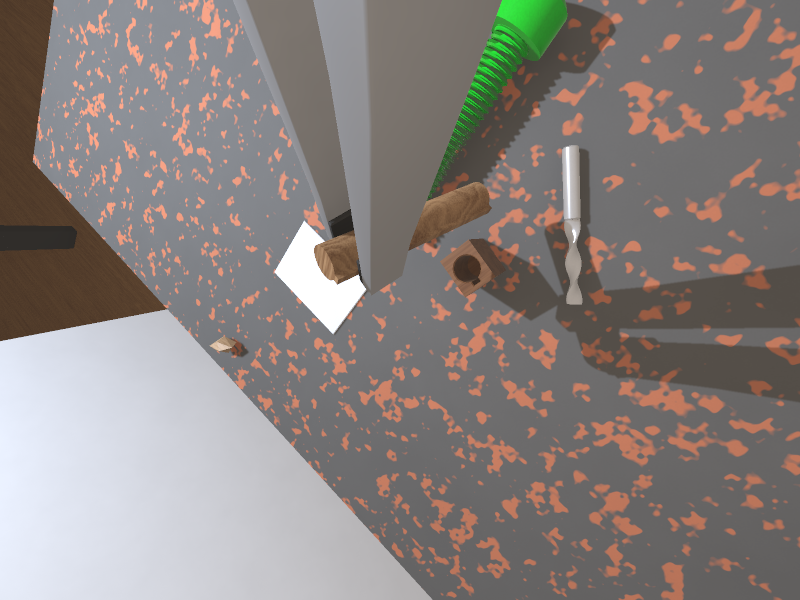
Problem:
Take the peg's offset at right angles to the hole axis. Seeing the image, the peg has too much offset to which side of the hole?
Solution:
The right

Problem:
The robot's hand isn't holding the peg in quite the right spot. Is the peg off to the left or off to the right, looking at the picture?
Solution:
It's off to the right.

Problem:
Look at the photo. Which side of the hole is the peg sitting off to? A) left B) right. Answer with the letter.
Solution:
B

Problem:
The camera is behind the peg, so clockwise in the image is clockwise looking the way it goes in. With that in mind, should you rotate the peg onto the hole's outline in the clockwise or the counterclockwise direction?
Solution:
Rotate it in the clockwise direction.

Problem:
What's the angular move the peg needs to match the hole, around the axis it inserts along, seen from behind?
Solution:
7.5 degrees clockwise

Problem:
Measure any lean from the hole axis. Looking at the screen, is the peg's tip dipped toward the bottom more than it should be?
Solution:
No

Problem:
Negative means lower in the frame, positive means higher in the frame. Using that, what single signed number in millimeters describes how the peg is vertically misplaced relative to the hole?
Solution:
+33 mm

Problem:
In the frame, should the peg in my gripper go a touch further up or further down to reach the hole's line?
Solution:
down

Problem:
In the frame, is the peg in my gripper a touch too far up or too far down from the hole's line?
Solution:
up

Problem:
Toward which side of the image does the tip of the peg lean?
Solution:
Right

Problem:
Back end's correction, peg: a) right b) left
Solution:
a
